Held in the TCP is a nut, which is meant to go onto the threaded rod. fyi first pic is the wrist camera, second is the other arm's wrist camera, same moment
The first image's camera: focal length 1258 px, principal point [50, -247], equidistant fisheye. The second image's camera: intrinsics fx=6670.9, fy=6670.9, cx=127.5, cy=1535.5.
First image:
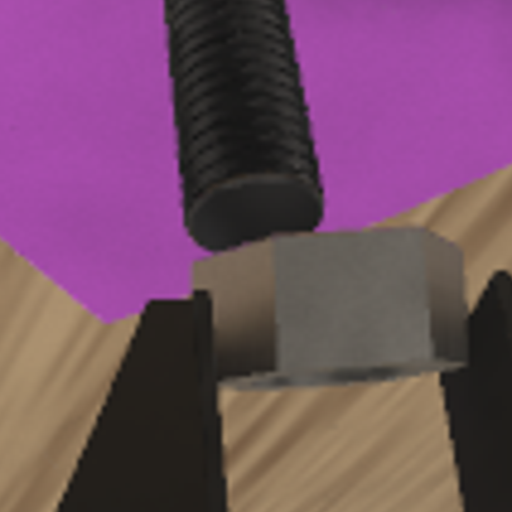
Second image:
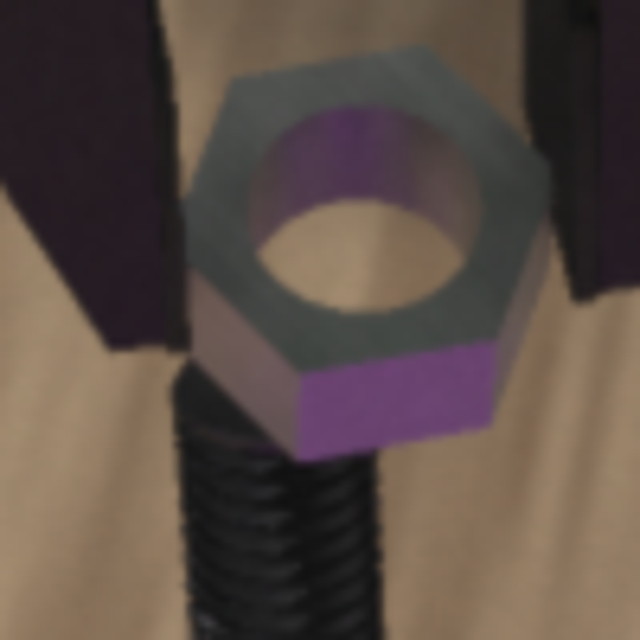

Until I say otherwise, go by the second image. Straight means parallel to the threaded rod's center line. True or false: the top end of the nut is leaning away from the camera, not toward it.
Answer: False
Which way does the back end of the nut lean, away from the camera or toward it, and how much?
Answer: Toward the camera, 24 degrees.
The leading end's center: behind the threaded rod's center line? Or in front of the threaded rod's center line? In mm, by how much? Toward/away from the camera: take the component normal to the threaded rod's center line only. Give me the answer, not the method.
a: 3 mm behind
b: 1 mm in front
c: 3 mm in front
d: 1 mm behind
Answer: d
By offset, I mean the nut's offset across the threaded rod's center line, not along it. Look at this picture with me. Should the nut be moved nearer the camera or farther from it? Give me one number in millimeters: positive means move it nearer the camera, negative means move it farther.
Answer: +1 mm
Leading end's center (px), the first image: [327, 253]
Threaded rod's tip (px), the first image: [256, 221]
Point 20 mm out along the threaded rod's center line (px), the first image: [290, 483]
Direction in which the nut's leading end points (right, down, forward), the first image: [0.00, -0.83, 0.55]
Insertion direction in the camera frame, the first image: [0.00, -0.53, 0.85]
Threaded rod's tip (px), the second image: [272, 380]
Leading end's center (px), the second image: [359, 301]
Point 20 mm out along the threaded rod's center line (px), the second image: [252, 21]
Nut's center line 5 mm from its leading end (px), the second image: [362, 246]
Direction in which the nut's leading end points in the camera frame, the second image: [0.01, 0.34, 0.94]
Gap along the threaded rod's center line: 3 mm
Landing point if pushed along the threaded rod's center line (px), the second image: [362, 361]
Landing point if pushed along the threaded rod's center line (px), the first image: [320, 213]
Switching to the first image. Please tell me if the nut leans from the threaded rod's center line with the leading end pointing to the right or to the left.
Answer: Right
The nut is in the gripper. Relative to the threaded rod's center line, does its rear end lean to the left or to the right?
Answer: Left
